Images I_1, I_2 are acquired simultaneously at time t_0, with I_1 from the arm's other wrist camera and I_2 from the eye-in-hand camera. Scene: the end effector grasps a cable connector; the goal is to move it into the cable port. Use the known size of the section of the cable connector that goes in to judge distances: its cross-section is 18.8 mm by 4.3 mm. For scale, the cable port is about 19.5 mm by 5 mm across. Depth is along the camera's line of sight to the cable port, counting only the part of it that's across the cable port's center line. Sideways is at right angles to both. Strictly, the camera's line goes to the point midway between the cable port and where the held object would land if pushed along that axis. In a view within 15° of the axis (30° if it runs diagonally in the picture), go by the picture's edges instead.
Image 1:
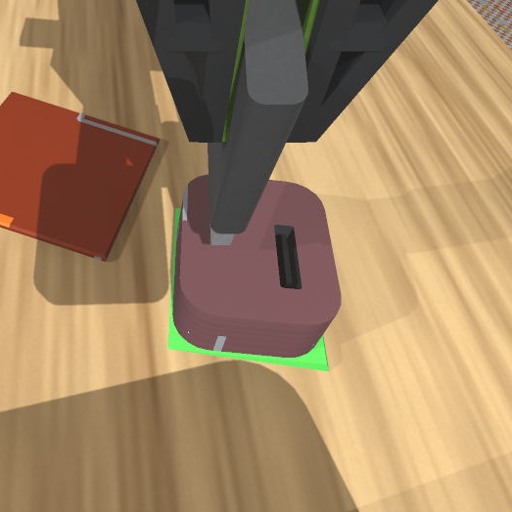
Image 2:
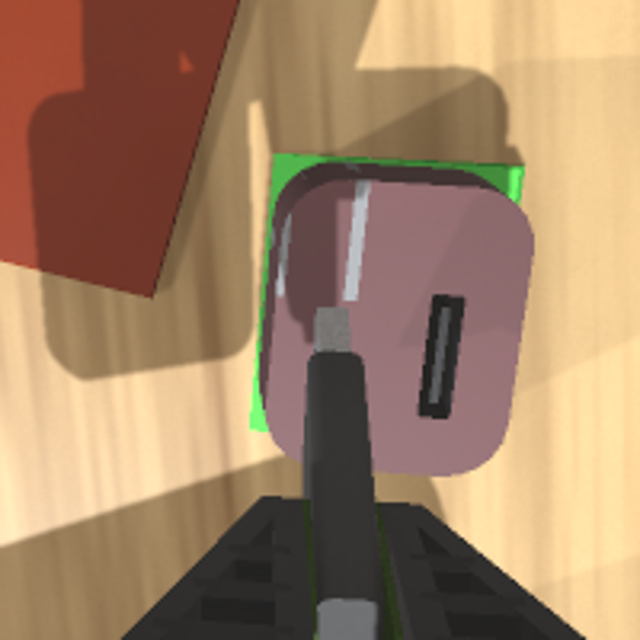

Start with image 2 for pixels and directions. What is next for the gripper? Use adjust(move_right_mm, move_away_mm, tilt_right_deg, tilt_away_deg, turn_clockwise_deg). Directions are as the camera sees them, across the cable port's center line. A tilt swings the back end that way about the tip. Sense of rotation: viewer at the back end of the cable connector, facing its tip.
adjust(14.3, 11.8, 13, -16, 5)
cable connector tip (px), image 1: [219, 205]
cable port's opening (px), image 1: [287, 255]
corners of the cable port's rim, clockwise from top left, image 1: [273, 224], [293, 226], [302, 289], [280, 287]
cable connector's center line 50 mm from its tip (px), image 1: [267, 39]
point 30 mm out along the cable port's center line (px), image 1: [333, 155]
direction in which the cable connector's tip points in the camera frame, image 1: [0.00, 0.28, 0.96]
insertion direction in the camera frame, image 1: [-0.08, 0.59, 0.80]
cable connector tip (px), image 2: [328, 359]
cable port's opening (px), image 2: [441, 357]
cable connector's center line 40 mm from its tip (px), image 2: [340, 579]
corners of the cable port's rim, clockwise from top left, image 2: [432, 294], [466, 296], [449, 419], [416, 417]
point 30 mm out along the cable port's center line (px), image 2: [491, 434]
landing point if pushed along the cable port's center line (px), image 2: [318, 334]
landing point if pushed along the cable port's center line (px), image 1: [210, 240]
